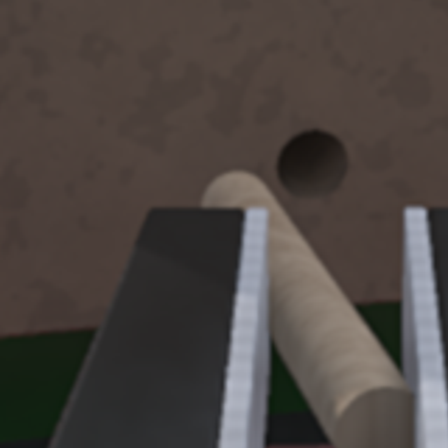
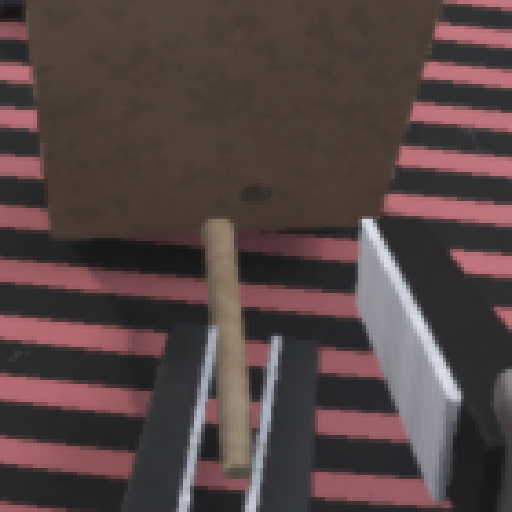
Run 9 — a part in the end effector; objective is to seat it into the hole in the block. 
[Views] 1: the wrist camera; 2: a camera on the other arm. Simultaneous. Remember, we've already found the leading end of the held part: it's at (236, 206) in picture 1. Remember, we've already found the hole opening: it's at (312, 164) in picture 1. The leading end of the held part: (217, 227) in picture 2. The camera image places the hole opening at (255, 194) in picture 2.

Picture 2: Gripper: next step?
Swing the part's rear end 4 deg away from the viewer, pivoting on its tip. Shift the part 0.0067 m to the right. Then push it straight in.
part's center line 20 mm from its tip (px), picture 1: (292, 293)
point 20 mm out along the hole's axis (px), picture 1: (382, 262)
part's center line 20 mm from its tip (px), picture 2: (227, 334)
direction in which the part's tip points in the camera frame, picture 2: [-0.04, -0.79, 0.62]
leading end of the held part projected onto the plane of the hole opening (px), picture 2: (214, 198)
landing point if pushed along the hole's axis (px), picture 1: (221, 180)
